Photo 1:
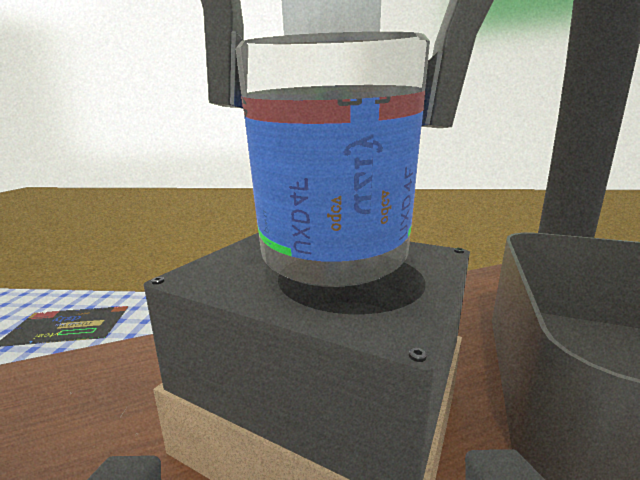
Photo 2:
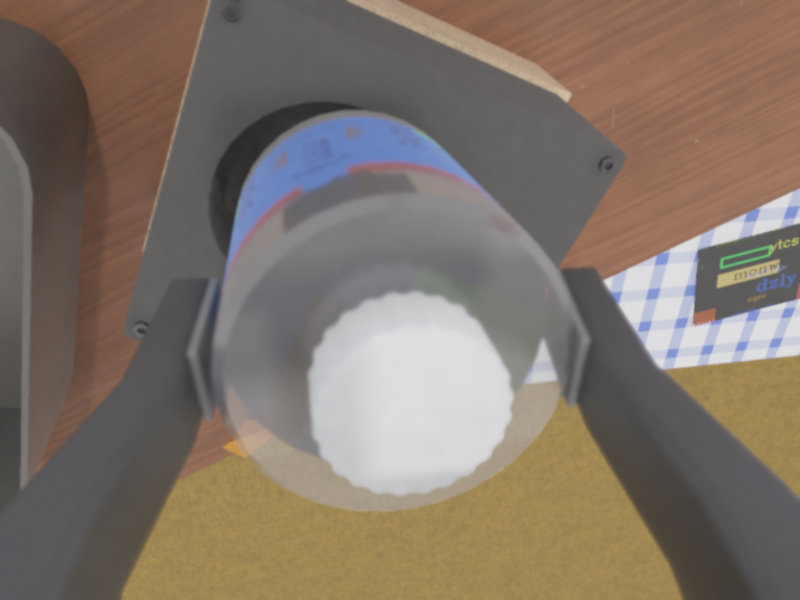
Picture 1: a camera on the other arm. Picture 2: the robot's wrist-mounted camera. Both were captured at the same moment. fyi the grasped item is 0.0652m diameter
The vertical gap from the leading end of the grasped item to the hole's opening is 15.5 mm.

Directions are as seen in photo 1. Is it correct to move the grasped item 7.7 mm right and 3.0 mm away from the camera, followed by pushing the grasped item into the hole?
No. Tilt the grasped item's back end 9° away from the camera, pivoting on its leading end. Then make that move, and slide it straight in.
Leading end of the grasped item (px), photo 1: x=334, y=247
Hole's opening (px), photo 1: x=350, y=276
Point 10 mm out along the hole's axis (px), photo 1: x=351, y=257
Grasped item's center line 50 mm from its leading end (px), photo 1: x=332, y=133
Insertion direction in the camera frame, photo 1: [0.01, 0.94, 0.33]
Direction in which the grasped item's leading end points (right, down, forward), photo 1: [0.03, 0.88, 0.46]
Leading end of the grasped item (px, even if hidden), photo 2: x=354, y=226
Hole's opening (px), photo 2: x=324, y=213
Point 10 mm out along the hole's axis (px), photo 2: x=326, y=228
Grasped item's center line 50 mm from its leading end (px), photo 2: x=378, y=300
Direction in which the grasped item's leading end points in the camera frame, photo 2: [-0.16, -0.43, 0.89]
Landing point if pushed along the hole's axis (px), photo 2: x=349, y=202
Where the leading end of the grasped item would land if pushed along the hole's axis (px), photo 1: x=334, y=279

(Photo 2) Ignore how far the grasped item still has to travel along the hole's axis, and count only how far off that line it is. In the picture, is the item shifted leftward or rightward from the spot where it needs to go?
It's shifted rightward.

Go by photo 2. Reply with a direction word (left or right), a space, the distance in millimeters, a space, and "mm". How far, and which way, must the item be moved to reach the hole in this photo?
left 8.0 mm

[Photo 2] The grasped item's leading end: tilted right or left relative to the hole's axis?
Left

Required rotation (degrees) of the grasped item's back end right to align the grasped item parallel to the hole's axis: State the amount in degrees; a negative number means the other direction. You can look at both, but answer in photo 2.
-2
